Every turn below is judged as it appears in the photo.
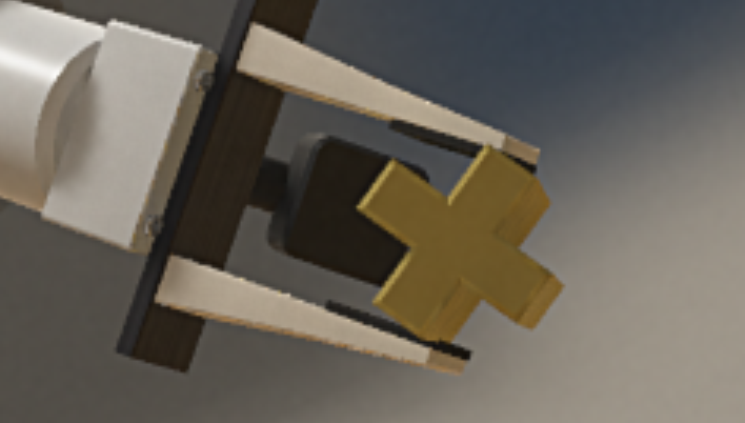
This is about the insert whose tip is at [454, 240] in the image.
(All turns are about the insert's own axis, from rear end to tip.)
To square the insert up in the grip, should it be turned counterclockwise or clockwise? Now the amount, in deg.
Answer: Counterclockwise, 16°
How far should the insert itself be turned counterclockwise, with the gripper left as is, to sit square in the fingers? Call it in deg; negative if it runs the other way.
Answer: +16
